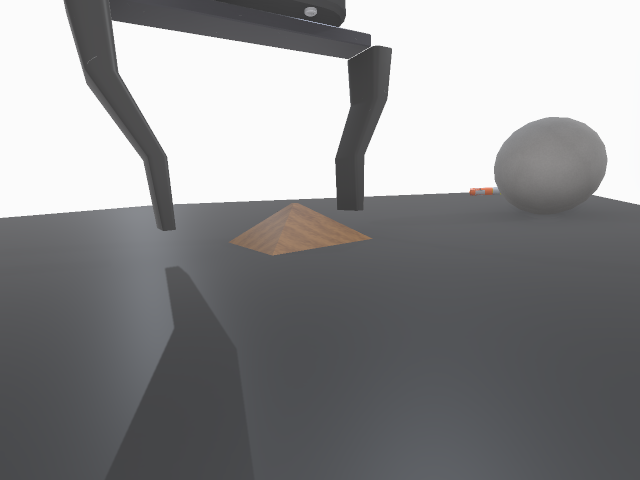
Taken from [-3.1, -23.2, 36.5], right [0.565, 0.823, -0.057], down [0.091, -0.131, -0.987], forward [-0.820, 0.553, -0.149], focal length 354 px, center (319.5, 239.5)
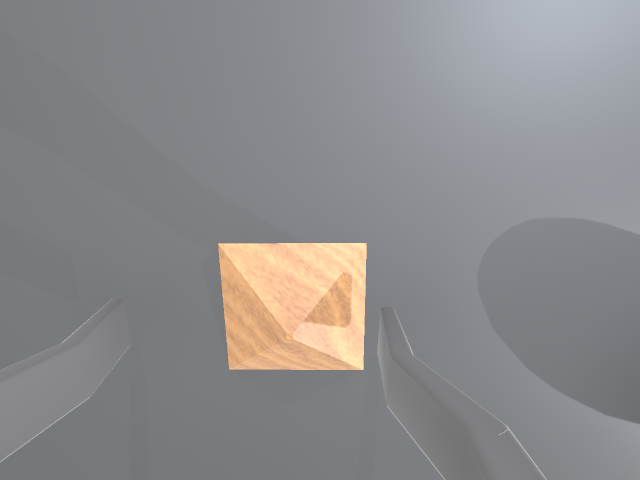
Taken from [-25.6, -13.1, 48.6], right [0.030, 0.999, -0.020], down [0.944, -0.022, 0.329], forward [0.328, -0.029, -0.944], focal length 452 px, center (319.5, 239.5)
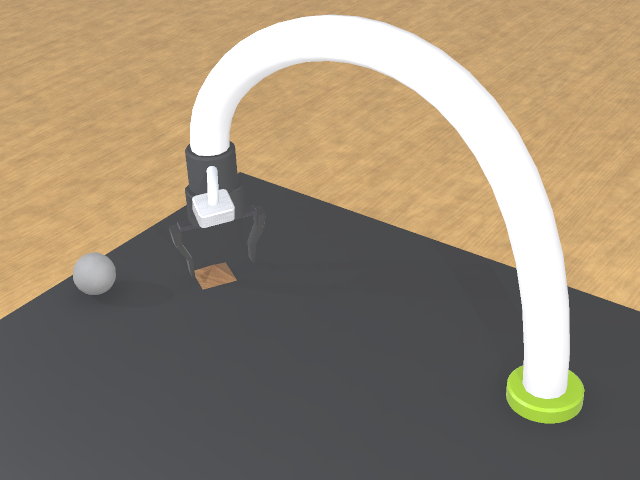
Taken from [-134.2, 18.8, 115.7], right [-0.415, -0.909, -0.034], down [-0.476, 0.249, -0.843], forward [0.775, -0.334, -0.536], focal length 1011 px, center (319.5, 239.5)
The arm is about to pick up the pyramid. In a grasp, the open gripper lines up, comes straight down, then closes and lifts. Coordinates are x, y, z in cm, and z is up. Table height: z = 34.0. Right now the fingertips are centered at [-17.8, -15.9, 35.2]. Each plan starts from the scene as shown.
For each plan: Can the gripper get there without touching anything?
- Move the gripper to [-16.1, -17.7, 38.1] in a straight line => Yes.
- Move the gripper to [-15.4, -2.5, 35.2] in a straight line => No.
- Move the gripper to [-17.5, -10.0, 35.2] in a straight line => No.
